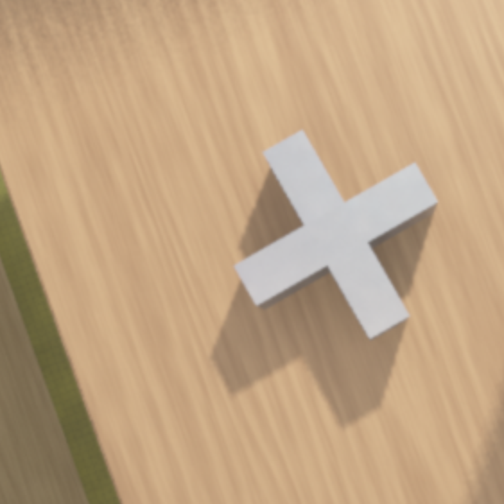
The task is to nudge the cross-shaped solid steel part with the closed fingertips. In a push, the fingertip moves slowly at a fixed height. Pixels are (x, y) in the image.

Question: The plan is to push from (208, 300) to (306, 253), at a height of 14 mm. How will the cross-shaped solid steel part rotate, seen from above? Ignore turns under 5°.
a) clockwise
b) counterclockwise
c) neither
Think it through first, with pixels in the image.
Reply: In the image, it goes mostly right.
The center of mass is at (337, 238).
The push's line passes through the center of mass.
Pushing right, through the center of mass, slides it with almost no turn.
Answer: c
